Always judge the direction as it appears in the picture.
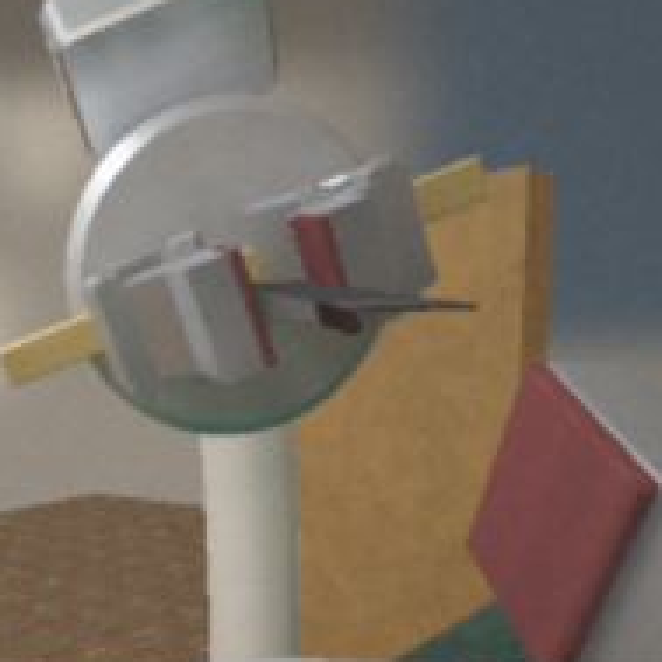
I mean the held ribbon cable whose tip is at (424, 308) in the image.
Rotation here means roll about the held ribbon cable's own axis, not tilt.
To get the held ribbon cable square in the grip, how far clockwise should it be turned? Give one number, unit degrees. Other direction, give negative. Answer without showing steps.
-21
